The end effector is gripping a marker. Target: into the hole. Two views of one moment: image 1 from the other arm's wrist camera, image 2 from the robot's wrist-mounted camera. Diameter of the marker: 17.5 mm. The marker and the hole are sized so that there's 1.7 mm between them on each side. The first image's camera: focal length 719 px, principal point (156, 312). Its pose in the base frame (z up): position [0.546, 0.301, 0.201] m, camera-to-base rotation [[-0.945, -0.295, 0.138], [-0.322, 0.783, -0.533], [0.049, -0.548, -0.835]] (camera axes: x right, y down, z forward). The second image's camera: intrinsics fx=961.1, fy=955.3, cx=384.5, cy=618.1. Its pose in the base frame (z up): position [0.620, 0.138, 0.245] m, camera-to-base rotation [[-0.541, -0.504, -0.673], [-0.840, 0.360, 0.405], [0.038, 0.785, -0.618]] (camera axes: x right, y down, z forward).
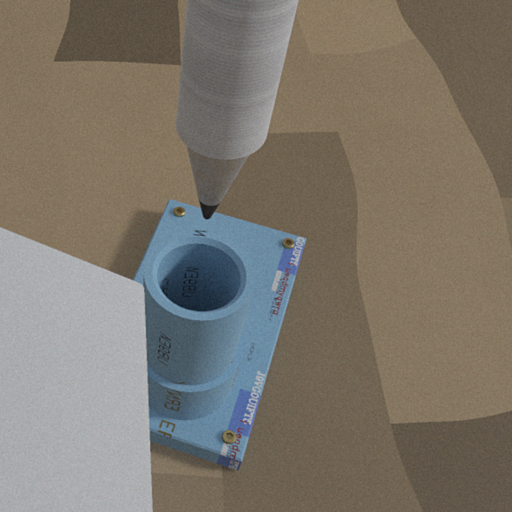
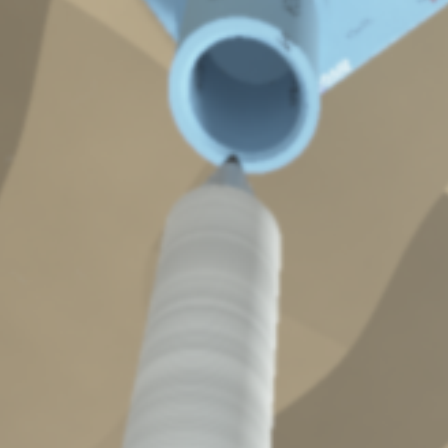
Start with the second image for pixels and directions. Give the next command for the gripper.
It's lined up and straight, so guide it straight in.

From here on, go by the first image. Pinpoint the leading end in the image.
(206, 216)

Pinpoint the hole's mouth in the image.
(199, 273)

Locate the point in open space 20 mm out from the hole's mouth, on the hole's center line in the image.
(208, 220)

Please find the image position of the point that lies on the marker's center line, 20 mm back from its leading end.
(217, 149)

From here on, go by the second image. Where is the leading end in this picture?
(233, 159)

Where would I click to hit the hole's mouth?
(244, 100)

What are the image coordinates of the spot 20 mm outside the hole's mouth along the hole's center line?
(238, 152)

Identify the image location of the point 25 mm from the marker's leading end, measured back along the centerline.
(223, 237)

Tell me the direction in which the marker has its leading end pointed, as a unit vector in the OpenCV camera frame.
[-0.04, -0.78, 0.62]

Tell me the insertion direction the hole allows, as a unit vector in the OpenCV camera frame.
[-0.04, -0.79, 0.62]

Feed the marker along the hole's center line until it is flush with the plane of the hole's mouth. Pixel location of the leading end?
(240, 101)

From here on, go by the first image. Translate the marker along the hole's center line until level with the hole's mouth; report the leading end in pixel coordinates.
(197, 275)
